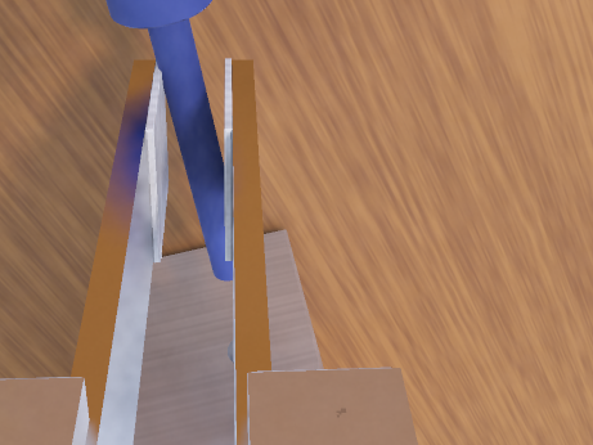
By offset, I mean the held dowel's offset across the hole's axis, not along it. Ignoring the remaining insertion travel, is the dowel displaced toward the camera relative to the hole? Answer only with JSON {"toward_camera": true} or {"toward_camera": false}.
{"toward_camera": false}
